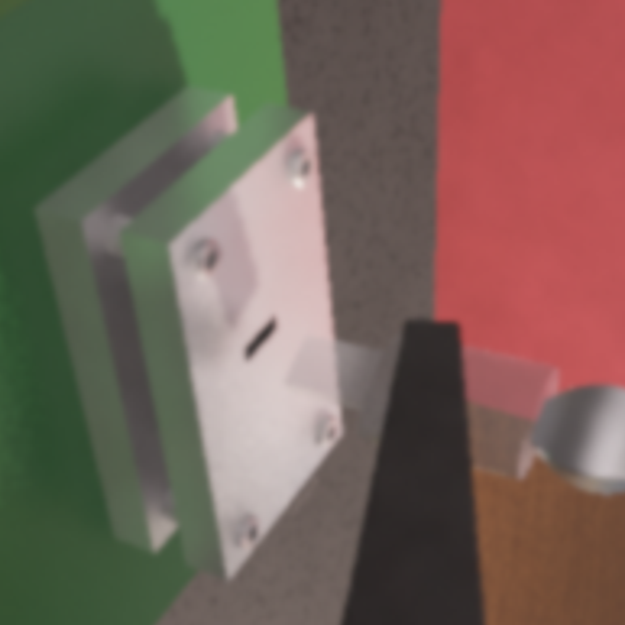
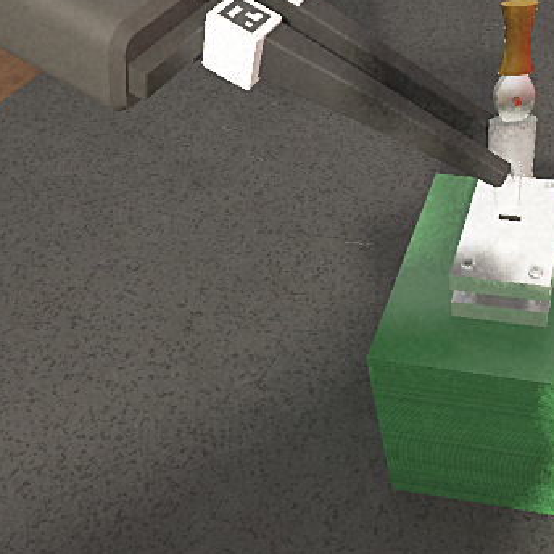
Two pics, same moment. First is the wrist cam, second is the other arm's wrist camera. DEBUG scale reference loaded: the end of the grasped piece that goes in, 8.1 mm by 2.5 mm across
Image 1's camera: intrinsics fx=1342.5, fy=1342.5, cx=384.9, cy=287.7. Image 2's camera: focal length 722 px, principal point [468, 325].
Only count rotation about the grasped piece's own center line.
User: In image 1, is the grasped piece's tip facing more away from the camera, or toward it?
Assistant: Away
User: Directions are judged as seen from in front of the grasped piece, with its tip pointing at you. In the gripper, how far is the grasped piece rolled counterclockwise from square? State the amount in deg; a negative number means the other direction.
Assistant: -30
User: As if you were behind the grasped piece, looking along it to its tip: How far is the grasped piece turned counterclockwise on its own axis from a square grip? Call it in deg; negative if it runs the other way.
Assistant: 30
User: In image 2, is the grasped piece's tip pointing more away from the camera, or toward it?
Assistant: Away
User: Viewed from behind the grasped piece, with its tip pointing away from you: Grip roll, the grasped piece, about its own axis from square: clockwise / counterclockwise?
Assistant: Counterclockwise
